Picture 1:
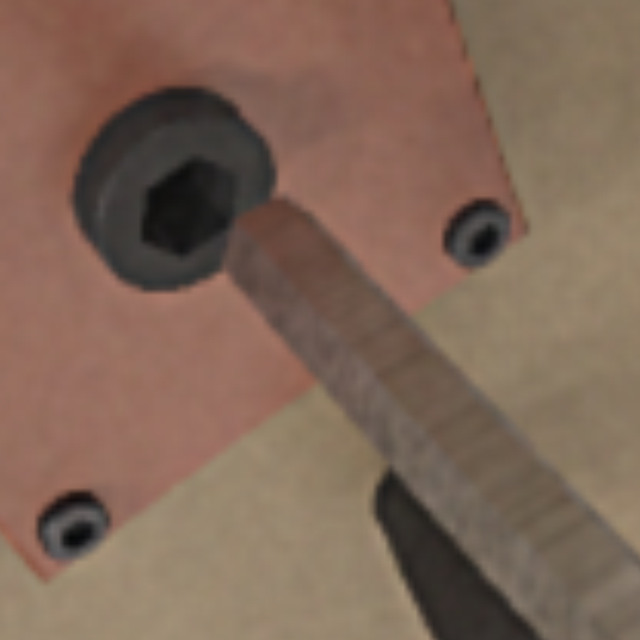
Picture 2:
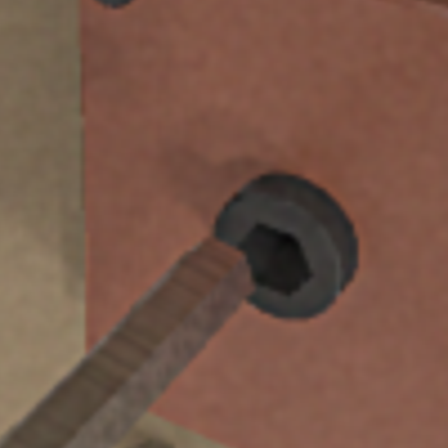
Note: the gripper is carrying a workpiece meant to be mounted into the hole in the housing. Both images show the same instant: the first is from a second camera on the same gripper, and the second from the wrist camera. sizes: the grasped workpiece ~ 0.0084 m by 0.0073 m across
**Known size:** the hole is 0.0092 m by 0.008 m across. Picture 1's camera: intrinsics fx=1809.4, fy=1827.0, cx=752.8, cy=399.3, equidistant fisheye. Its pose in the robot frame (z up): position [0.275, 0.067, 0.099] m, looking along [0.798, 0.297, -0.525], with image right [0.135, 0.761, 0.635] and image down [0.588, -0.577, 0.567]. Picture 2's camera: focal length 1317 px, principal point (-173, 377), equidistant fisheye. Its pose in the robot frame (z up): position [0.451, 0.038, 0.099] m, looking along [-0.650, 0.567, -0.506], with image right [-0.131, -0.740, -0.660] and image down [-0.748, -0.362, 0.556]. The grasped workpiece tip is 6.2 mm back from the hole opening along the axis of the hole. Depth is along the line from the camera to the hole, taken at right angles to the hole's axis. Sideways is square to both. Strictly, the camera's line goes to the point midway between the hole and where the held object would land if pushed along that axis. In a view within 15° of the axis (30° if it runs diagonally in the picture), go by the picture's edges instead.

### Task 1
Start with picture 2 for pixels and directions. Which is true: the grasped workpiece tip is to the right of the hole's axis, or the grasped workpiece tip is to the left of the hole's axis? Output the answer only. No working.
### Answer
left
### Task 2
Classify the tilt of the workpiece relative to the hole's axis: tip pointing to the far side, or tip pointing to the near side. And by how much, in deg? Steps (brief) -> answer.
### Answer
If it were straight, the workpiece would be seen about 44° from end-on
It's seen about 44° from end-on
Its tail end leans 44 - 44 = 0°
Answer: 0 degrees
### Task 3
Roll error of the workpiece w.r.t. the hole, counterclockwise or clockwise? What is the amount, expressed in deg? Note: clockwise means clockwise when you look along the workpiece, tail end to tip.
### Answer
clockwise, 10 degrees
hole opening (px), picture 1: (189, 207)
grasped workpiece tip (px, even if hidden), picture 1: (266, 239)
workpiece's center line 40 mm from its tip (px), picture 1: (572, 574)
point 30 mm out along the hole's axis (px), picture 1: (388, 437)
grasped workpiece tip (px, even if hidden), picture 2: (222, 268)
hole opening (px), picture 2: (274, 260)
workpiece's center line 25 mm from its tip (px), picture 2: (92, 406)
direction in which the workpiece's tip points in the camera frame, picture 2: [0.66, -0.56, 0.51]
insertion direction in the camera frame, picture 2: [0.66, -0.56, 0.51]
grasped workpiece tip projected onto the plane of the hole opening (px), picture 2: (249, 238)
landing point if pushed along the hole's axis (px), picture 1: (229, 198)
